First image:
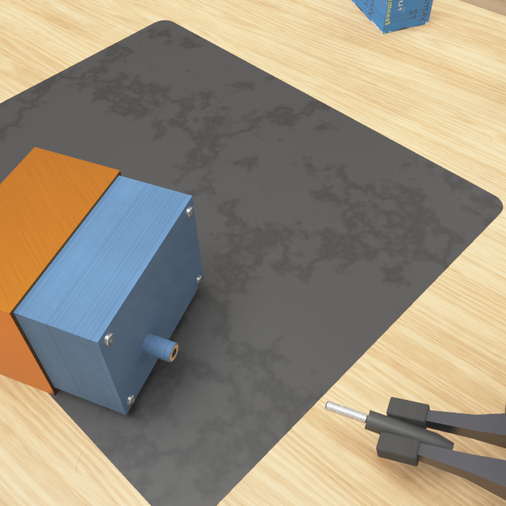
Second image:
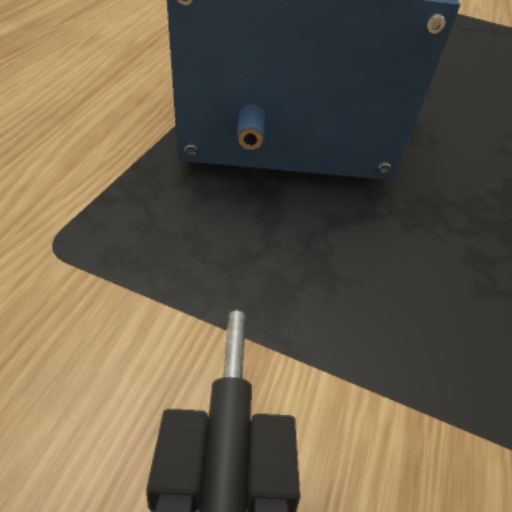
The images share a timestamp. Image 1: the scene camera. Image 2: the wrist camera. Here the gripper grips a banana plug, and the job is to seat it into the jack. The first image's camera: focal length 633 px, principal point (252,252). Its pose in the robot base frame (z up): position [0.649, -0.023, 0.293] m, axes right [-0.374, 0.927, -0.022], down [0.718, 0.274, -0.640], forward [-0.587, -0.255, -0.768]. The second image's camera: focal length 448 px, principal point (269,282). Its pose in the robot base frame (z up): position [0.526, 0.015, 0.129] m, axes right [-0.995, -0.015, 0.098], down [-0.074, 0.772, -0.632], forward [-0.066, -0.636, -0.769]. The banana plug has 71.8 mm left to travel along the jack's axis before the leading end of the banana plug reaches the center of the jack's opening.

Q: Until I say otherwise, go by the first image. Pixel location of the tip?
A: (325,404)
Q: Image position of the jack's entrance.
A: (174,352)
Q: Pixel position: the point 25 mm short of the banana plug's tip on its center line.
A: (383,425)
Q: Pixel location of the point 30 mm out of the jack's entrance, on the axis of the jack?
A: (235,374)
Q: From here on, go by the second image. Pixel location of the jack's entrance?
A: (250,139)
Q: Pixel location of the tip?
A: (237,313)
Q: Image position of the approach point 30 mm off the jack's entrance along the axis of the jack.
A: (246,198)
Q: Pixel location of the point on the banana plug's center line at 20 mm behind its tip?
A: (231,395)
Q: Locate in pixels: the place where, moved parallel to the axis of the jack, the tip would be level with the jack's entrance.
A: (250,136)
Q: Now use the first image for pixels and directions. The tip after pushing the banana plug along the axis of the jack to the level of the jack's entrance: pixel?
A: (173,351)
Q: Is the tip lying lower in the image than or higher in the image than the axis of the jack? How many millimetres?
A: 0.5 mm higher
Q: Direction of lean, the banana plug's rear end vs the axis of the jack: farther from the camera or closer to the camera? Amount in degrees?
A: 0°
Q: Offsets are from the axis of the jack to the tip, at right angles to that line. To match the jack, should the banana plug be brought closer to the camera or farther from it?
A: Farther
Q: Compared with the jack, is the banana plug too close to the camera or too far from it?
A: Too close
